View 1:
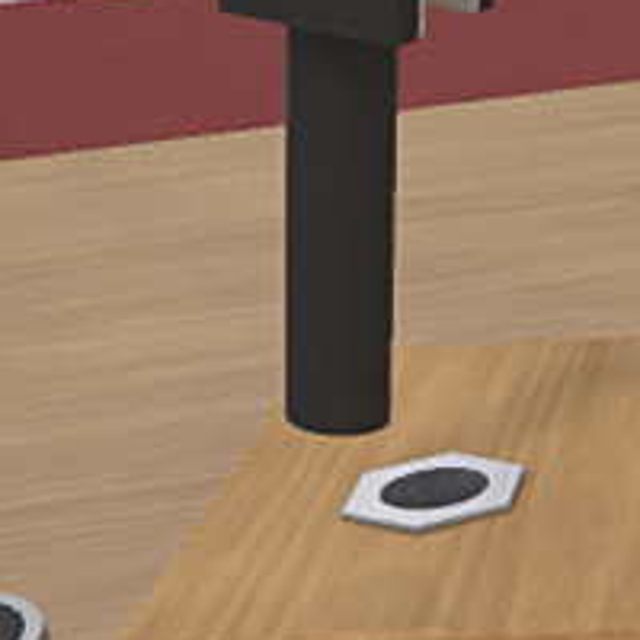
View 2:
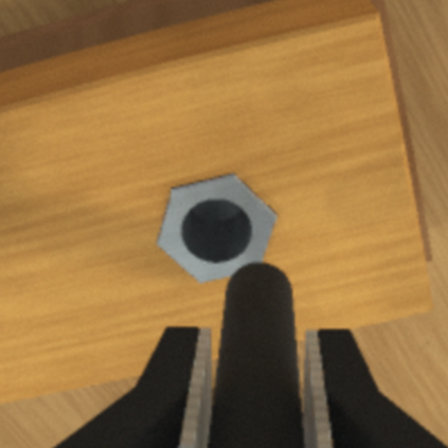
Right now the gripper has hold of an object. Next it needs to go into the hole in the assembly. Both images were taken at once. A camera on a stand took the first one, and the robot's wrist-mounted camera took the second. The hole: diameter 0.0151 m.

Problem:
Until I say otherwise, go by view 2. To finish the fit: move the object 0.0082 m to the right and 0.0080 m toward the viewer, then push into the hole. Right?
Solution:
No. That move goes the wrong way. Tilt the object's back end 2.3° to the right and 10.0° away from the viewer, pivoting on its tip. Shift the object 0.0082 m to the left and 0.0080 m toward the viewer. Then guide it straight in.

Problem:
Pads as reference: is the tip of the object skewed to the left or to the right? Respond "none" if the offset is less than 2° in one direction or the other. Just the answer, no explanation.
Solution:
none
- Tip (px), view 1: [338, 416]
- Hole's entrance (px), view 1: [434, 488]
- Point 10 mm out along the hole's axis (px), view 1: [423, 420]
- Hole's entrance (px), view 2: [216, 231]
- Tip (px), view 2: [259, 294]
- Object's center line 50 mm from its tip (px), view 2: [257, 402]
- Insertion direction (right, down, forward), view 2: [-0.02, -0.46, 0.89]
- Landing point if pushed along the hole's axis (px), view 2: [256, 263]
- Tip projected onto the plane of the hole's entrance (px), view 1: [355, 510]
